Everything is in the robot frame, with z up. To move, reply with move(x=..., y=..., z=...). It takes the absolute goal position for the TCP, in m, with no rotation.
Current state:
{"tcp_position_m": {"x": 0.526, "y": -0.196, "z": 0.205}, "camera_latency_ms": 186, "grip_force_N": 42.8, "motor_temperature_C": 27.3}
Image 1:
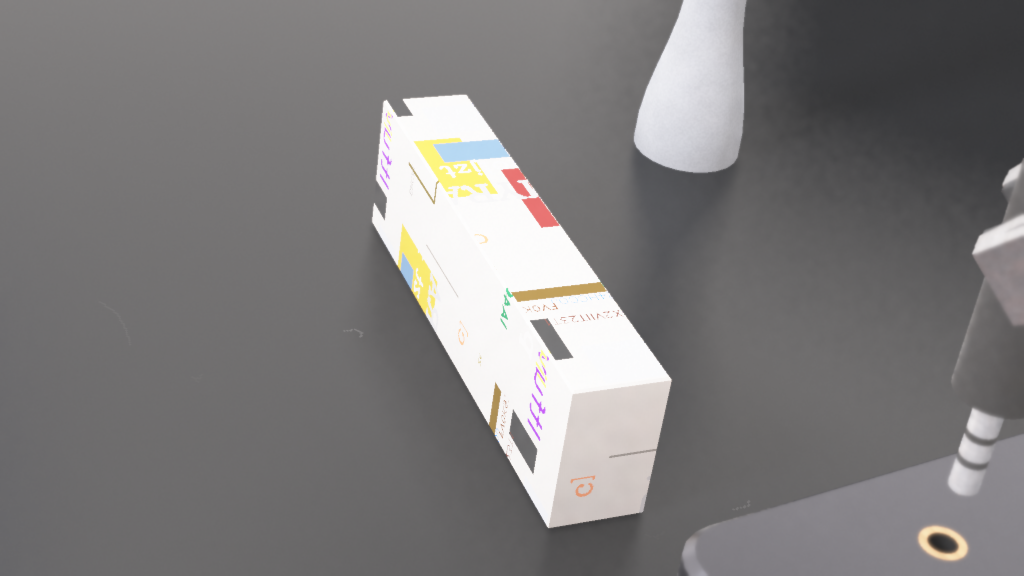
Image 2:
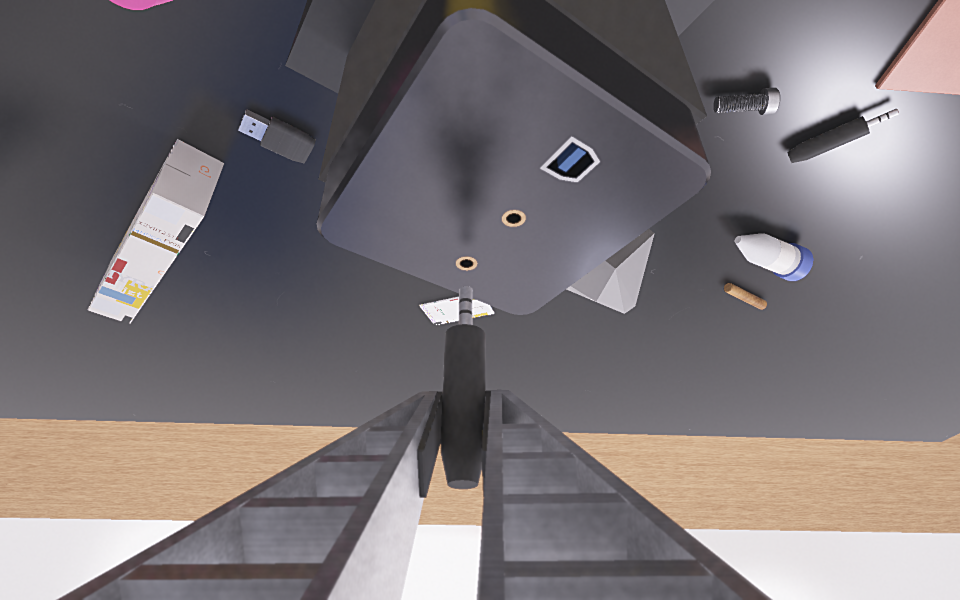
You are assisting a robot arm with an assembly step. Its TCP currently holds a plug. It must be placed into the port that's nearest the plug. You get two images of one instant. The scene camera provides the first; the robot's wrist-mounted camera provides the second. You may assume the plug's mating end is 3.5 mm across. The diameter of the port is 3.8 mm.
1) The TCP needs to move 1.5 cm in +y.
move(x=0.526, y=-0.181, z=0.205)
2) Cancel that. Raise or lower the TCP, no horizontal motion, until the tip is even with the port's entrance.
move(x=0.526, y=-0.196, z=0.197)
